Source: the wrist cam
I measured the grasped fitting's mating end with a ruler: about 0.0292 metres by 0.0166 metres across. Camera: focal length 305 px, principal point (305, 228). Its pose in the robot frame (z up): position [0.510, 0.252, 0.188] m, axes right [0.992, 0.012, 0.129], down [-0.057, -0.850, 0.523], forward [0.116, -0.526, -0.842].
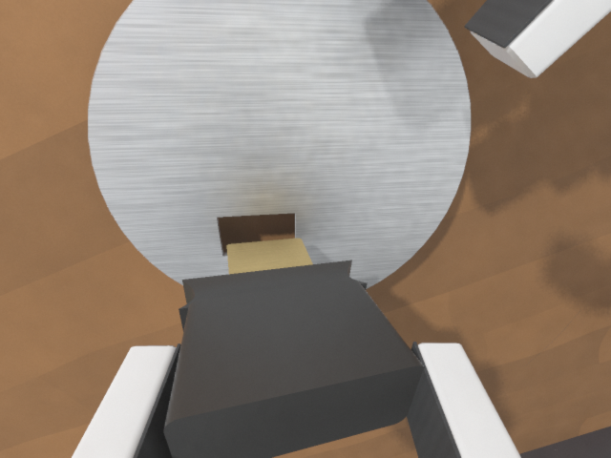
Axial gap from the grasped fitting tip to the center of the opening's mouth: 11 mm
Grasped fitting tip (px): (264, 257)
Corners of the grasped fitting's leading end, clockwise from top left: (228, 244), (298, 237), (296, 268), (231, 276)
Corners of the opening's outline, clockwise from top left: (216, 217), (295, 213), (295, 251), (222, 256)

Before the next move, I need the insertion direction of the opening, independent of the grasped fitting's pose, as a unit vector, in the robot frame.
[0.00, 0.00, -1.00]

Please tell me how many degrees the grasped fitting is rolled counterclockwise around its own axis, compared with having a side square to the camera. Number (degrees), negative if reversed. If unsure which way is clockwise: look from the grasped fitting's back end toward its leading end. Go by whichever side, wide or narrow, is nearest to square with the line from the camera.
-11

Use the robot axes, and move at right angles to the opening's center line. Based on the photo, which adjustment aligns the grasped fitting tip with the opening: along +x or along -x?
-x
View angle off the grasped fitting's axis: 37°
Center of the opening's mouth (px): (258, 235)

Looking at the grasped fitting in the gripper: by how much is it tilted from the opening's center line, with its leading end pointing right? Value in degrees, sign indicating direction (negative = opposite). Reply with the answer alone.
-7

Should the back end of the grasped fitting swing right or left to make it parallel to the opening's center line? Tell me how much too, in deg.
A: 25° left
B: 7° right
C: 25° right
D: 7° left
D

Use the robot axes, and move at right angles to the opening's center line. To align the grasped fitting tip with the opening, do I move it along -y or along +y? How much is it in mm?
+y, 4 mm
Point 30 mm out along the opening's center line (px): (258, 281)
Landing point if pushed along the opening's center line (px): (264, 242)
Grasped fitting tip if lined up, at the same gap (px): (258, 249)

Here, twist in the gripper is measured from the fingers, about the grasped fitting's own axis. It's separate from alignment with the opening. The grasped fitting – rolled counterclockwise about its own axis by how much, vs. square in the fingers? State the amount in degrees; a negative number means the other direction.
-3
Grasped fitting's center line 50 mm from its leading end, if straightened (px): (267, 368)
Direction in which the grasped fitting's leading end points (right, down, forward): [-0.26, -0.51, 0.82]

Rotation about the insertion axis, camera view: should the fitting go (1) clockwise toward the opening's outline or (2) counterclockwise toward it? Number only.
2

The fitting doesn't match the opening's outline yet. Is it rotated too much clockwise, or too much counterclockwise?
It's rotated too much clockwise.

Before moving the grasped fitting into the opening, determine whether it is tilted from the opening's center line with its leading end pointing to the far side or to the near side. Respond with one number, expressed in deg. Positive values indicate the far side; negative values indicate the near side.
1

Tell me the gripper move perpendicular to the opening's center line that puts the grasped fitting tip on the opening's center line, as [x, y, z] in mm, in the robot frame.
[-2.4, 4.1, 0.0]

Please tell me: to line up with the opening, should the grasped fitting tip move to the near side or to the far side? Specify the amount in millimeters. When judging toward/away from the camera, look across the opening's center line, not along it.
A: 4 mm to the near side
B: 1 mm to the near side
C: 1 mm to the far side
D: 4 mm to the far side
A

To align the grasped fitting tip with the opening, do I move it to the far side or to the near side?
Near side
